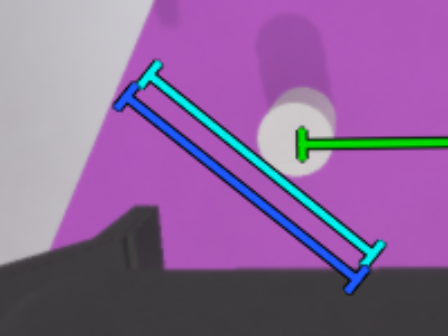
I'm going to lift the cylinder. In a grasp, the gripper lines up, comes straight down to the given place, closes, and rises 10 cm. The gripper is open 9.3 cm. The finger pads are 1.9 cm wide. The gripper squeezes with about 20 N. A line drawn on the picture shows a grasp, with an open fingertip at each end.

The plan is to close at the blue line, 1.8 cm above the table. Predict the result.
The fingers miss it, and close on air.
